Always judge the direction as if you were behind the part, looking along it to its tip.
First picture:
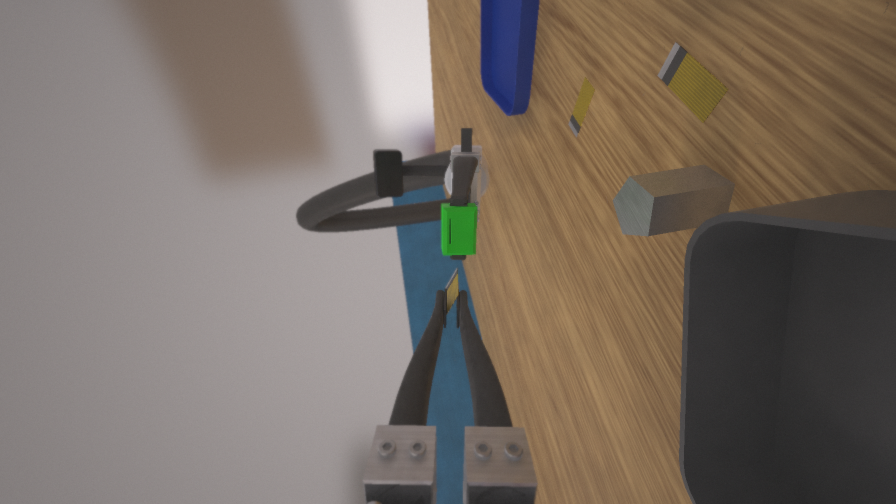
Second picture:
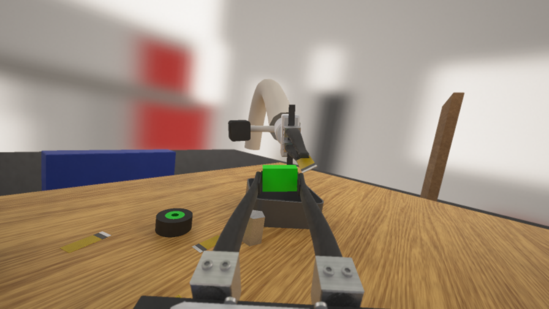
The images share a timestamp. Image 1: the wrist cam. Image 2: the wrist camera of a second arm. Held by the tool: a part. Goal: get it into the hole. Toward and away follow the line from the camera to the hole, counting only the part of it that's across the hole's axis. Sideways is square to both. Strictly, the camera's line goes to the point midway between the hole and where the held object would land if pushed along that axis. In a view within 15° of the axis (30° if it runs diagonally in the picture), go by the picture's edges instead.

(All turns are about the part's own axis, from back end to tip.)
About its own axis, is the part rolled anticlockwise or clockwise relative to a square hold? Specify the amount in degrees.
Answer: Clockwise, 28°
